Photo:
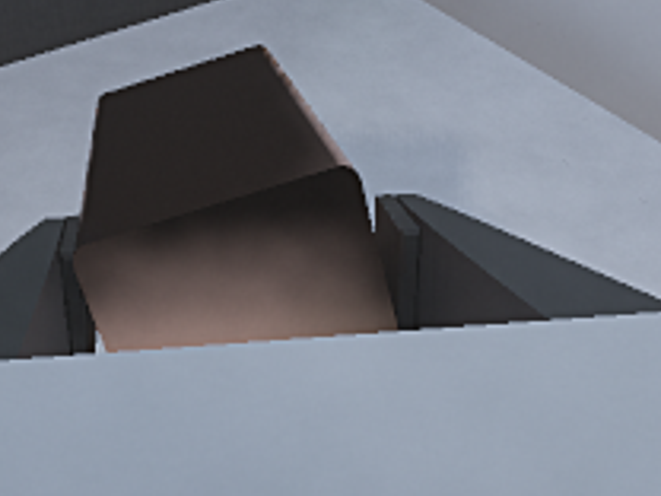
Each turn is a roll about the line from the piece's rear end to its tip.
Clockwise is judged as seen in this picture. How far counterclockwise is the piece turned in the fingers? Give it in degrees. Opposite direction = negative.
+14.0
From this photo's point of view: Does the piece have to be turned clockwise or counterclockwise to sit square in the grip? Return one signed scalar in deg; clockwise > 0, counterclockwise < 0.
+14.0
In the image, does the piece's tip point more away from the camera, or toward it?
away
